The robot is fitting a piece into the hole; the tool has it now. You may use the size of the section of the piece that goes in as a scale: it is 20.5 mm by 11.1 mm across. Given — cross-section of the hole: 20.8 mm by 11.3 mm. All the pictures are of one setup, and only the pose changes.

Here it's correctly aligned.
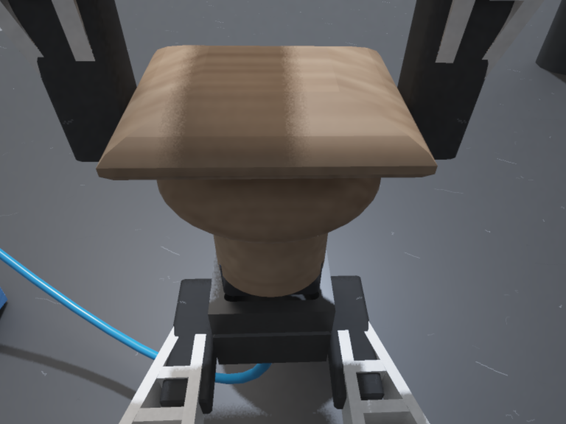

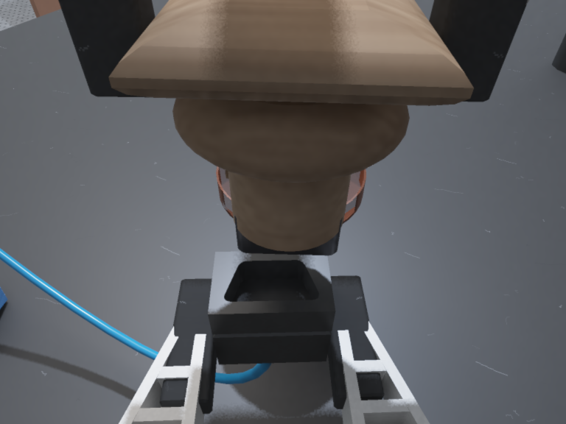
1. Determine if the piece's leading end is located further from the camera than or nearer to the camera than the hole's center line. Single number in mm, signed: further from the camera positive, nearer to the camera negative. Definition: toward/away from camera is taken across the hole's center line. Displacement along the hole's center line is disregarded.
4.0
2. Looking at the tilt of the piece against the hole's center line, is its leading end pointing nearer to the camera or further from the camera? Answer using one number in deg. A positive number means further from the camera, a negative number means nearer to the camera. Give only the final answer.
0
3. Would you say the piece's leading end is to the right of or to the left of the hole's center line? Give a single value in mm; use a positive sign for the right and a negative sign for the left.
3.5
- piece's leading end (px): (287, 235)
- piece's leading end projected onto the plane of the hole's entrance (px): (287, 266)

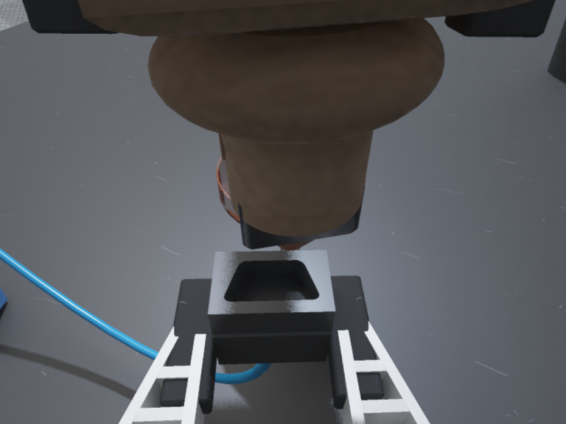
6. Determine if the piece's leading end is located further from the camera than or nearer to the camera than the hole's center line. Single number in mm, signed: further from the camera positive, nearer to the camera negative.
-3.0
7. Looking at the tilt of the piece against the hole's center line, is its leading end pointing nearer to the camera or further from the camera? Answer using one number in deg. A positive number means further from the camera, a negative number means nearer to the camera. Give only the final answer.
0
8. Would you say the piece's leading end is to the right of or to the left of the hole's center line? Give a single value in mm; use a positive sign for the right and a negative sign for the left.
4.7
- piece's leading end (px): (295, 220)
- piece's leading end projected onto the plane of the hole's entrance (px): (292, 290)

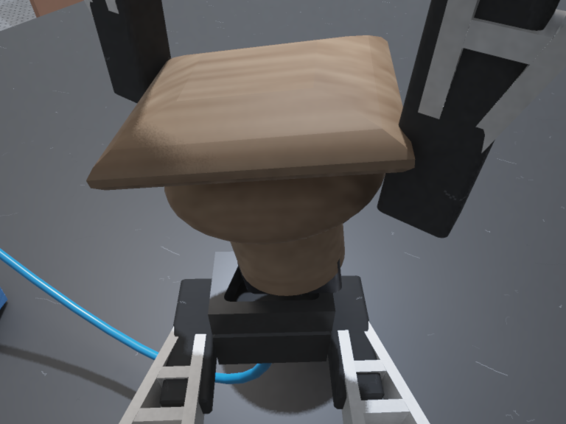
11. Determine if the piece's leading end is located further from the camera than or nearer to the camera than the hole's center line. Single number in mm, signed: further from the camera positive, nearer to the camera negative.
0.4
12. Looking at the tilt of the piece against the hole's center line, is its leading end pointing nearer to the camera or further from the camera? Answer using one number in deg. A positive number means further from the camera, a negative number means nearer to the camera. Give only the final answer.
1
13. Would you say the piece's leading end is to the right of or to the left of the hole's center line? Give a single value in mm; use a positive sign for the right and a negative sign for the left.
5.3
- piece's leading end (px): (295, 273)
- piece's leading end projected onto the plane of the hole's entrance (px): (295, 278)
